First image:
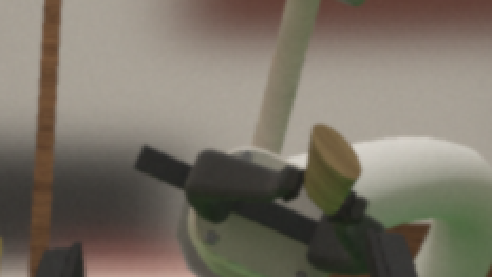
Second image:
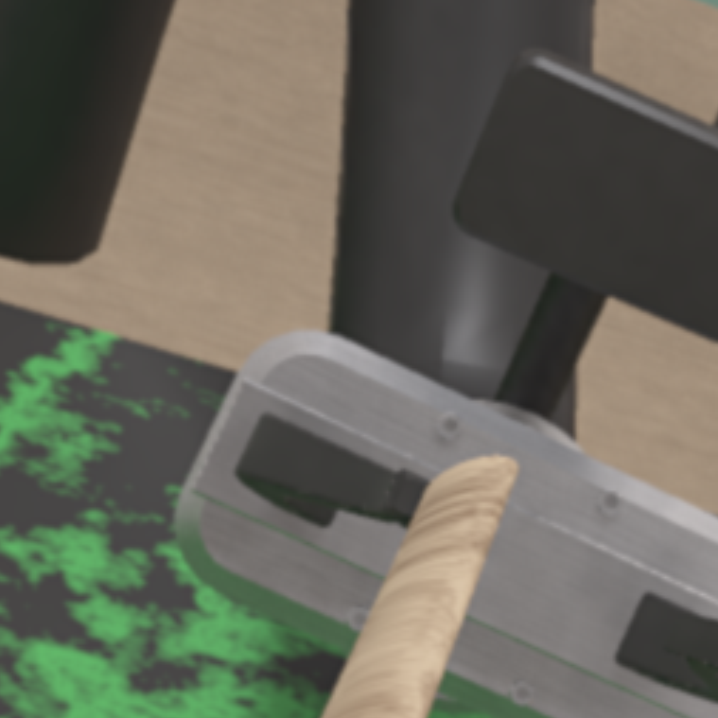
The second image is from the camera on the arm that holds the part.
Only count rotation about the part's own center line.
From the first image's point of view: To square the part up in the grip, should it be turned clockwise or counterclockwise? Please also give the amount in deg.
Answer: counterclockwise, 26.9 degrees
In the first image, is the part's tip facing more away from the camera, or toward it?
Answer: toward
